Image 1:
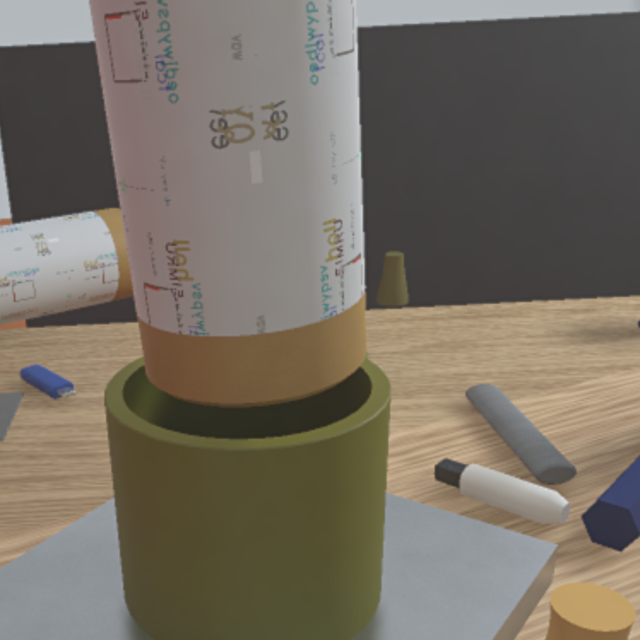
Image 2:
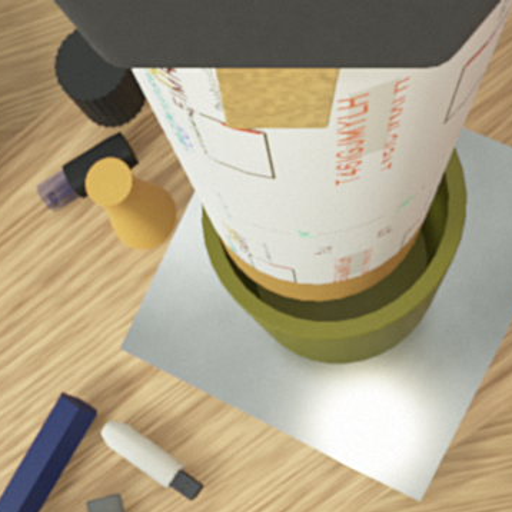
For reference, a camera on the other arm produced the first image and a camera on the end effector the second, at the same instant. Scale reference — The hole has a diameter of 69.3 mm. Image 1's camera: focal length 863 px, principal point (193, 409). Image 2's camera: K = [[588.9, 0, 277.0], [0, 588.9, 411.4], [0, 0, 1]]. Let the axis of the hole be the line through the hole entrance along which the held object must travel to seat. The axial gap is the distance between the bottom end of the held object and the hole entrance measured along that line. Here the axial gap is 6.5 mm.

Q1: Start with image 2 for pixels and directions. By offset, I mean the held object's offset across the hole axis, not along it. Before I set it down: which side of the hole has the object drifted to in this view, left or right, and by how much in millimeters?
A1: Left, 2.7 millimeters
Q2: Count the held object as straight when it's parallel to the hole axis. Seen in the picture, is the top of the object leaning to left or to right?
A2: right
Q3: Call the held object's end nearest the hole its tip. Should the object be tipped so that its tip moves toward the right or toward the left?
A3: Its tip should move toward the right.
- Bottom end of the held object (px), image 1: (255, 362)
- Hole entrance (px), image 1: (245, 383)
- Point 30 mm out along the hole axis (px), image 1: (243, 279)
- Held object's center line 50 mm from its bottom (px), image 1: (238, 179)
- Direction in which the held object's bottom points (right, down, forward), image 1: [0.12, 0.90, 0.43]
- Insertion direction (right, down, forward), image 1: [0.05, 0.91, 0.42]
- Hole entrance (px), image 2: (329, 206)
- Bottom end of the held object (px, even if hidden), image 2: (318, 199)
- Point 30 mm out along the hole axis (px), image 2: (321, 161)
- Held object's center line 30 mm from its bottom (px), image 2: (316, 146)
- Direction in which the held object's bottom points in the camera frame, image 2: [0.09, 0.06, 0.99]
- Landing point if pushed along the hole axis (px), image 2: (320, 207)
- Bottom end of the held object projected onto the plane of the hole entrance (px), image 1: (255, 383)
